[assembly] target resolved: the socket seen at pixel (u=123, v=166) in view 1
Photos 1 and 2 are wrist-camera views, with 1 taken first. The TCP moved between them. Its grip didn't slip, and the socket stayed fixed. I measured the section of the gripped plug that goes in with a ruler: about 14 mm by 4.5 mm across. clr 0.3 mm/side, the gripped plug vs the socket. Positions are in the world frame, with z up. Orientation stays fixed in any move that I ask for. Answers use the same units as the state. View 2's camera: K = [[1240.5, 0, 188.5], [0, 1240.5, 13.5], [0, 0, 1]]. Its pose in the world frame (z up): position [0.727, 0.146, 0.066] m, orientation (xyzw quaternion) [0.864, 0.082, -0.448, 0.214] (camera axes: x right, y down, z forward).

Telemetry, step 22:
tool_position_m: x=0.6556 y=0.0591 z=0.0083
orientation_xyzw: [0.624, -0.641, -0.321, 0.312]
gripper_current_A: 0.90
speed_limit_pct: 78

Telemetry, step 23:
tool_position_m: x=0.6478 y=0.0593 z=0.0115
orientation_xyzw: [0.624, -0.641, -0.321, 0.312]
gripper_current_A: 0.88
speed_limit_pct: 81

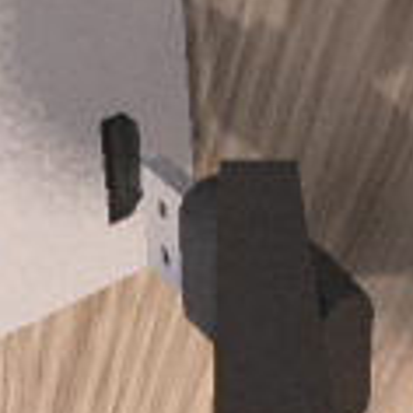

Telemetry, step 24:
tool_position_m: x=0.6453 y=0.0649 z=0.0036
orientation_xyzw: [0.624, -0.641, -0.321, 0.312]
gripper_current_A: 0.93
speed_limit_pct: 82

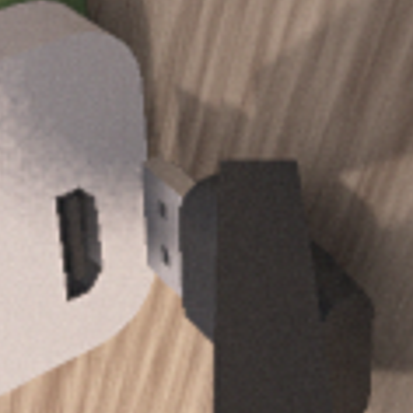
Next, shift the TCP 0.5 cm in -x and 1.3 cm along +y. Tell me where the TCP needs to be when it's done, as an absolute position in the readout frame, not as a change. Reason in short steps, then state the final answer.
Now at x=0.6453 y=0.0649 z=0.0036
Move by x=-0.0050 y=0.0130 z=0.0000
x: 0.6453 - 0.0050 = 0.6403
y: 0.0649 + 0.0130 = 0.0779
z: 0.0036 + 0.0000 = 0.0036
So: x=0.6403 y=0.0779 z=0.0036

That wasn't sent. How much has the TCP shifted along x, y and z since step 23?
x=-0.0025 y=0.0056 z=-0.0079
